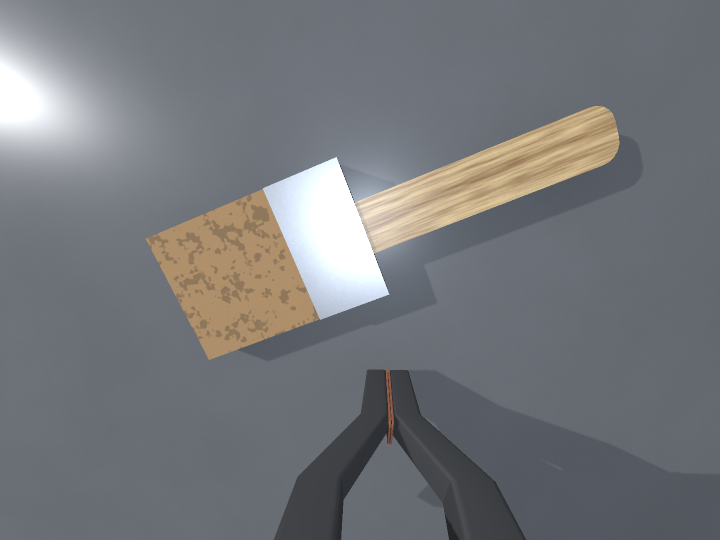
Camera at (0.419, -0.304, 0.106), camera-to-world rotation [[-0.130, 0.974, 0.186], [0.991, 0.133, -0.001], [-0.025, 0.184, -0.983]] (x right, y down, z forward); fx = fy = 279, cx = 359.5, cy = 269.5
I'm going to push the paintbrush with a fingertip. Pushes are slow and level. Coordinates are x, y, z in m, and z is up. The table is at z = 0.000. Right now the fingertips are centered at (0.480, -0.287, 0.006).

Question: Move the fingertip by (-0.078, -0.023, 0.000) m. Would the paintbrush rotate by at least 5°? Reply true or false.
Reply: true

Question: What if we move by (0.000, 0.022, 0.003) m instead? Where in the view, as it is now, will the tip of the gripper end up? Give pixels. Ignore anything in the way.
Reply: (445, 392)
